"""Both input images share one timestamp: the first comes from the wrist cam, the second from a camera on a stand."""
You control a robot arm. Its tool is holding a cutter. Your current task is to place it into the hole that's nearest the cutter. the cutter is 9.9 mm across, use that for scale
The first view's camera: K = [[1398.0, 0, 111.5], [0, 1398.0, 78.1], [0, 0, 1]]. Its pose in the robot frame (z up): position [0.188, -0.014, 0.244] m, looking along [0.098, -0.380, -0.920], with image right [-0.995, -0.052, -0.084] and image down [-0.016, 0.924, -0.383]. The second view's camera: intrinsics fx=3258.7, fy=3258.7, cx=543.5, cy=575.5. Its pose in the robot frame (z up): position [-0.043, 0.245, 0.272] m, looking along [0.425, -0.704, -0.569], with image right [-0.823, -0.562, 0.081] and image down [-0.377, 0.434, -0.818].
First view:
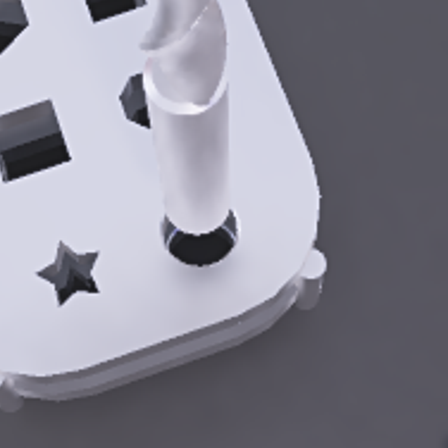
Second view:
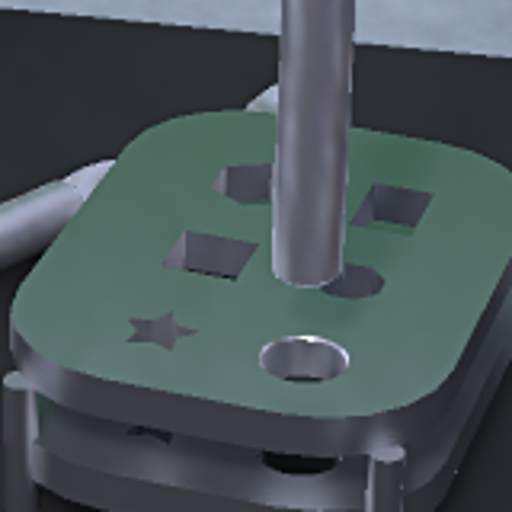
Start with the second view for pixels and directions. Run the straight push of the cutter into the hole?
Yes. It's lined up and straight, so slide it straight in.
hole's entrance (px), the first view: (199, 228)
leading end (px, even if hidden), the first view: (197, 204)
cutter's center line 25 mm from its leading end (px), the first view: (192, 148)
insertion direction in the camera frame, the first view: [0.08, 0.38, 0.92]
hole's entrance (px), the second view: (303, 359)
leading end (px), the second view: (306, 273)
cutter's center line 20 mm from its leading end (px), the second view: (312, 146)
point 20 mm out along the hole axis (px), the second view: (309, 236)
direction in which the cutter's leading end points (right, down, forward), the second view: [-0.08, 0.82, 0.57]
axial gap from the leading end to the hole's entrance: 14.3 mm
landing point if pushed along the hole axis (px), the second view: (302, 360)
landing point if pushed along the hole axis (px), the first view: (199, 231)
